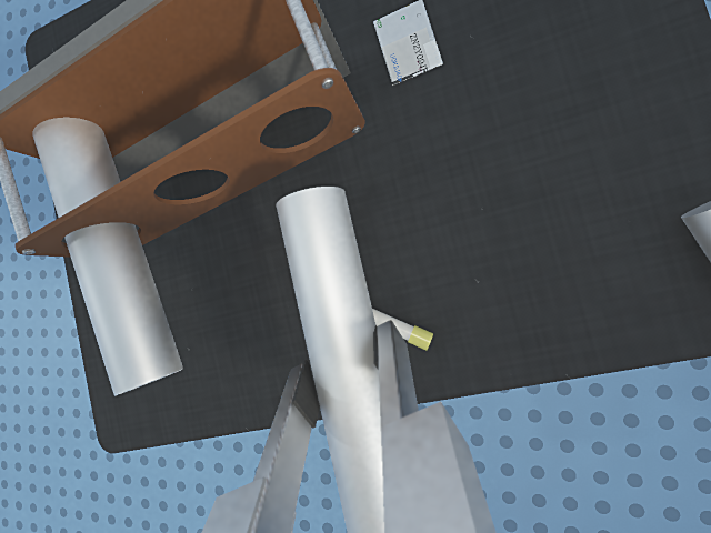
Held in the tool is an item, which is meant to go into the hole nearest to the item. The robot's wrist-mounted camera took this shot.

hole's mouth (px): [297, 131]
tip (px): [310, 199]
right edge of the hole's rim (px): [333, 117]
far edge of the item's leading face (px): [314, 207]
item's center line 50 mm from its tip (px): [337, 316]
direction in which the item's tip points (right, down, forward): [-0.23, -0.97, 0.08]
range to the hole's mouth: 16.4 cm
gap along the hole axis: 29 mm
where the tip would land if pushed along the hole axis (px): [286, 137]
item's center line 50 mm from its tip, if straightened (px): [355, 310]

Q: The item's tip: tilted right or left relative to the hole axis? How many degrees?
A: right, 9°

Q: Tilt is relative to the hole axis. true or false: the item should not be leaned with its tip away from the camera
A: false

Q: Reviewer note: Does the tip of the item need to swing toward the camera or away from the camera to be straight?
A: The tip needs to swing 2° away from the camera.

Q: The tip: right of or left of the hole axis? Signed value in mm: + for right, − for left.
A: -5

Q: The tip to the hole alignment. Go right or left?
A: right
